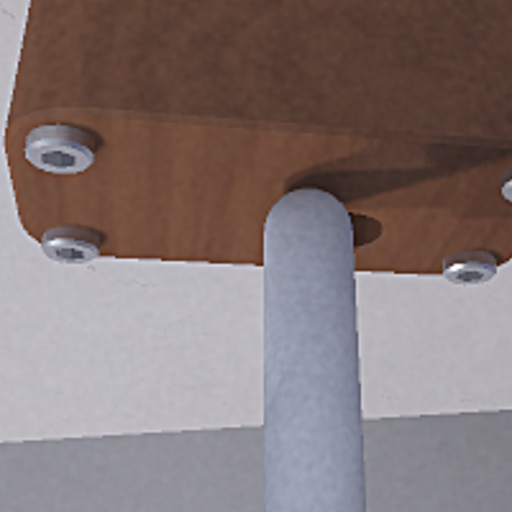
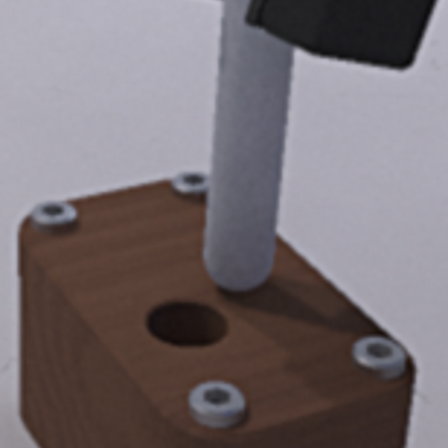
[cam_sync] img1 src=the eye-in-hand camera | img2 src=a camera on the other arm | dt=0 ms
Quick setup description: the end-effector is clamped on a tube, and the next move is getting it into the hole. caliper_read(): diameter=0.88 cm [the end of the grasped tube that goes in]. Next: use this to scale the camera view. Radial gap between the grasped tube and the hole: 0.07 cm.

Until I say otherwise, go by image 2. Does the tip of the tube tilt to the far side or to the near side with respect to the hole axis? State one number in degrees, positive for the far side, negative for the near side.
1

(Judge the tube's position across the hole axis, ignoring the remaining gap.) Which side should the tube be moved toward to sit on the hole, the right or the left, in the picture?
left

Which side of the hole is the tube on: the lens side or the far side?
the far side

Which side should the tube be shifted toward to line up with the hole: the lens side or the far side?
the lens side

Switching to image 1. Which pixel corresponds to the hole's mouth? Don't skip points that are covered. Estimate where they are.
(337, 233)

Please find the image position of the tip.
(307, 193)

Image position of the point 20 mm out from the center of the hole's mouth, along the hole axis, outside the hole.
(340, 419)

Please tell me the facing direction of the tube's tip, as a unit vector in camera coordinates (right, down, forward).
[-0.03, -0.84, 0.55]

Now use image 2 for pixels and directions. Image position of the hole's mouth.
(188, 322)

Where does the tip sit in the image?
(236, 284)

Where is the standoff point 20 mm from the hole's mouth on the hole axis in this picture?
(195, 178)

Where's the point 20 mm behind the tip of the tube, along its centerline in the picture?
(248, 146)

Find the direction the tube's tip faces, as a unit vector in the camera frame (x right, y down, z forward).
[-0.03, 0.89, 0.46]

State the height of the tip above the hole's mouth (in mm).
0.2

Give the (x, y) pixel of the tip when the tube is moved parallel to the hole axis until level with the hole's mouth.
(236, 285)

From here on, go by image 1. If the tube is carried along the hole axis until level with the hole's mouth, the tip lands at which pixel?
(307, 191)

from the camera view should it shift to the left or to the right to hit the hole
to the right
